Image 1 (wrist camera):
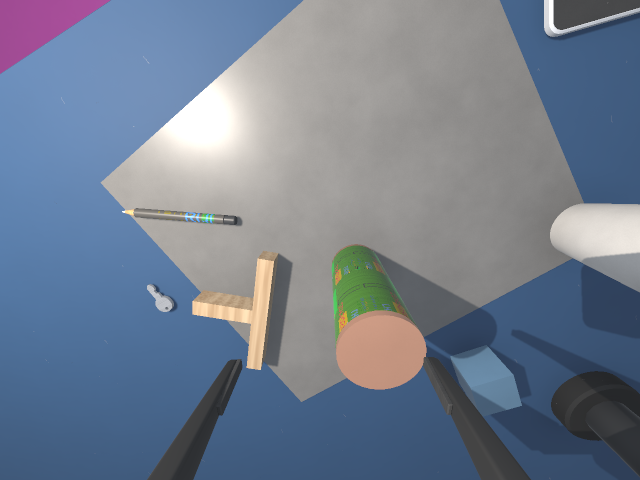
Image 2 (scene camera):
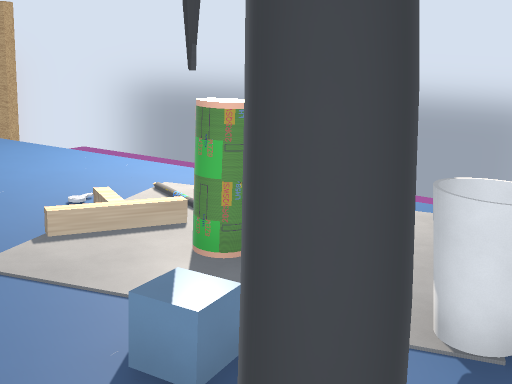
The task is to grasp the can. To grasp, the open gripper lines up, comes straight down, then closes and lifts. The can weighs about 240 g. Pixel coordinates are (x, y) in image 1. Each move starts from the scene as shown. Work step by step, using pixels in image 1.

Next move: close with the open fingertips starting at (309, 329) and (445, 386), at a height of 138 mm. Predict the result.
Way in: clear.
Between the pads: nothing. They close 4 mm short of it.
Answer: The fingers miss it, and close on air.

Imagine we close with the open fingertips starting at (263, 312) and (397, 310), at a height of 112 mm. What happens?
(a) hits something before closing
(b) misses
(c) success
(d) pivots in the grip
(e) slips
Way in: a finger hits the can at (411, 327).
Answer: a

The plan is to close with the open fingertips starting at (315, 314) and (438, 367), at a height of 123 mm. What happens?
Way in: clear.
The fingers overlap it by 11 mm from their tips.
Width at the pads: 52 mm
Once gripped, the pads press on it head-on.
Weight: about 240 g
Center of mass: (364, 297), 3 mm horizontally from the middle of where it's gripped
The pads can hold that.
Answer: It's held firmly, and lifts cleanly.
